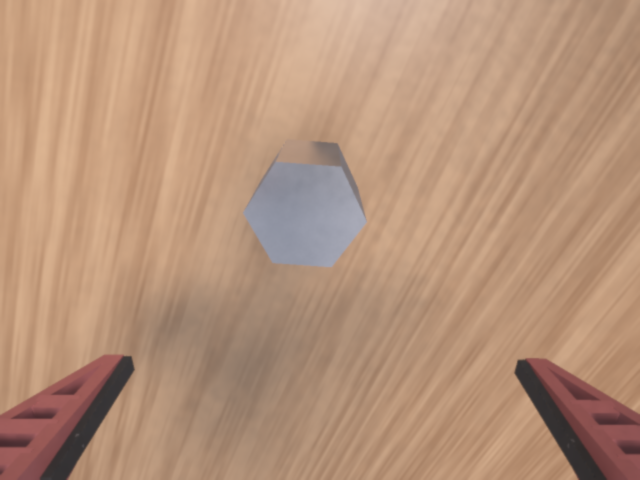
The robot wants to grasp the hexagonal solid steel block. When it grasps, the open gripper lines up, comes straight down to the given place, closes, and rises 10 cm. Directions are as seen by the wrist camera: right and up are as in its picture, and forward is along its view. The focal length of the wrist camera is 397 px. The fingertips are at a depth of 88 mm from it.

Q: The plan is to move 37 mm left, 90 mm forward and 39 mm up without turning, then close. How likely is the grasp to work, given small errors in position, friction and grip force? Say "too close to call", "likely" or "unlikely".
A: unlikely
